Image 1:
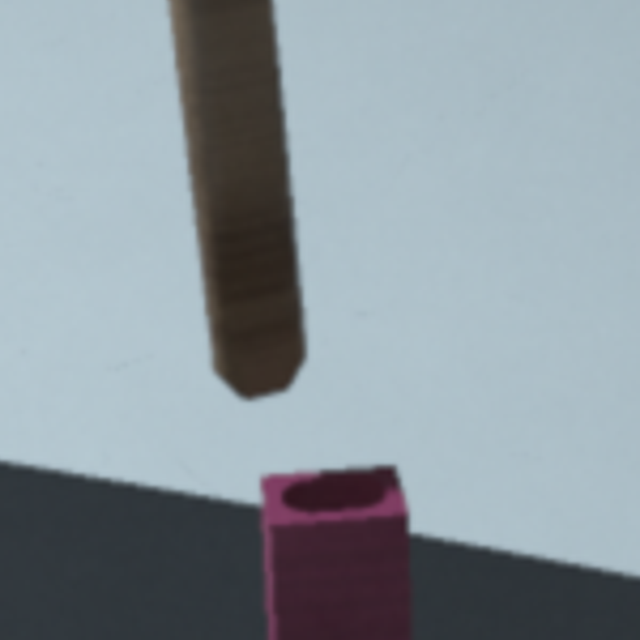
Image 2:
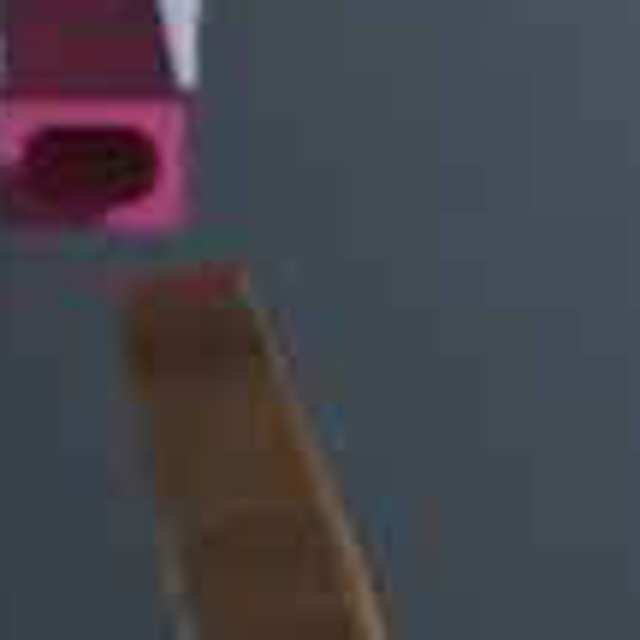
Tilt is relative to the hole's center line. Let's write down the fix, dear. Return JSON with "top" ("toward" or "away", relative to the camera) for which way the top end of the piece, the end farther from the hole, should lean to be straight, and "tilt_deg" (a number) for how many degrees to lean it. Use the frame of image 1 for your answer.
{"top": "away", "tilt_deg": 2}
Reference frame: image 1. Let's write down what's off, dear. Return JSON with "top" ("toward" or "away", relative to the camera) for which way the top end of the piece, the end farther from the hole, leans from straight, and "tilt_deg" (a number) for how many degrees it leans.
{"top": "toward", "tilt_deg": 2}
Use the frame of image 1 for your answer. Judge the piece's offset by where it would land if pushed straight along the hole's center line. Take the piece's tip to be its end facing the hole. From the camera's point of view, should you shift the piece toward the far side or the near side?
The near side
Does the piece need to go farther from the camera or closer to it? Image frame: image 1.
Closer to the camera, by 6.9 mm.
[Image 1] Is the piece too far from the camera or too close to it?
Too far from the camera, by 6.9 mm.
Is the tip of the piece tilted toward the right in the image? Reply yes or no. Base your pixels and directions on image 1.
yes
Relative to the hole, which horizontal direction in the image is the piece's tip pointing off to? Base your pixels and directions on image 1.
Right
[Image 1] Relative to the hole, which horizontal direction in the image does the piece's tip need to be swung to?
Left
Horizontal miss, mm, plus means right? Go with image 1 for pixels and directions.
-8.2 mm
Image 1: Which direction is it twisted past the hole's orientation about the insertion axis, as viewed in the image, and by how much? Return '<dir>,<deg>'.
counterclockwise,14
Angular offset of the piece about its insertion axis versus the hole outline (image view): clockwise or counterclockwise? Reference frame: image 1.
counterclockwise
